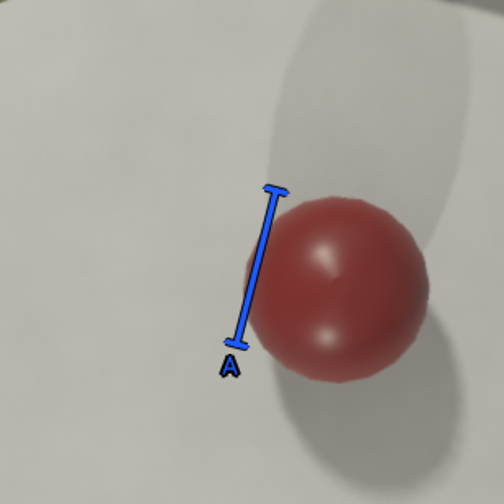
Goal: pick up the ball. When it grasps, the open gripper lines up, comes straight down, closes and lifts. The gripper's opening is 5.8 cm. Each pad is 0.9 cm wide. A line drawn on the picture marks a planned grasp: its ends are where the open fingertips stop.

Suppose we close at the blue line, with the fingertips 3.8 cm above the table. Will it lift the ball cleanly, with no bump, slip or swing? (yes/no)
no
